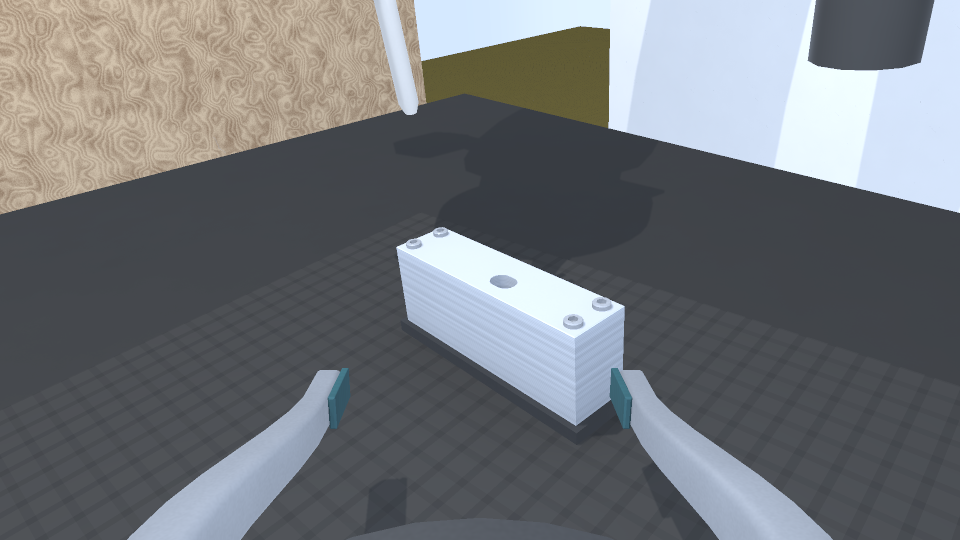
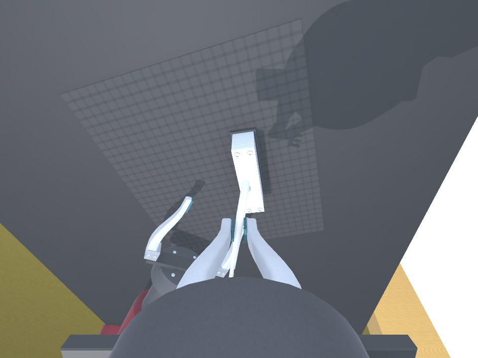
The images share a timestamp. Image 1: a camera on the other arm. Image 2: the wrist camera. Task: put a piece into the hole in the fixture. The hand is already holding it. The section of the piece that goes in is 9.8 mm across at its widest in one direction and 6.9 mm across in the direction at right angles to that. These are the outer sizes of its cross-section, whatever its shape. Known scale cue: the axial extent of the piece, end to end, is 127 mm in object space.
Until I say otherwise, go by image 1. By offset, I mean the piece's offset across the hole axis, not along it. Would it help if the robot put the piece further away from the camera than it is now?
No

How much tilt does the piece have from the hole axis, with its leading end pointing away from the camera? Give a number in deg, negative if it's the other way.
3.1

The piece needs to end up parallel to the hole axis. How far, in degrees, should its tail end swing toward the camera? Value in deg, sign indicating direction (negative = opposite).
-3.1

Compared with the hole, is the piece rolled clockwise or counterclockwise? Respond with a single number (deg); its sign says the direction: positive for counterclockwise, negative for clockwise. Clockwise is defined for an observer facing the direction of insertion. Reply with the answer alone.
-12.8

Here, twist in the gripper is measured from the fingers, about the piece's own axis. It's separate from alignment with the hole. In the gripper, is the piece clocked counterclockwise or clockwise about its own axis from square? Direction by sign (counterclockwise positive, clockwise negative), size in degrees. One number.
-3.0
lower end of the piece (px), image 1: (410, 112)
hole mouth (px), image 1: (503, 281)
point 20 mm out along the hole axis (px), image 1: (499, 233)
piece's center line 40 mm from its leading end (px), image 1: (386, 8)
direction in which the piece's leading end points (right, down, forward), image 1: [0.17, 0.83, 0.52]
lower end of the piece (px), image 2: (246, 181)
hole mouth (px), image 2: (247, 188)
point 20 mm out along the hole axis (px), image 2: (247, 199)
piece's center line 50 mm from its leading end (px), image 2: (239, 222)
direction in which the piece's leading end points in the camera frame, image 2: [0.12, -0.63, 0.76]
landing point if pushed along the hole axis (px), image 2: (245, 149)
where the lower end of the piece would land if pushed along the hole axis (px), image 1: (427, 234)
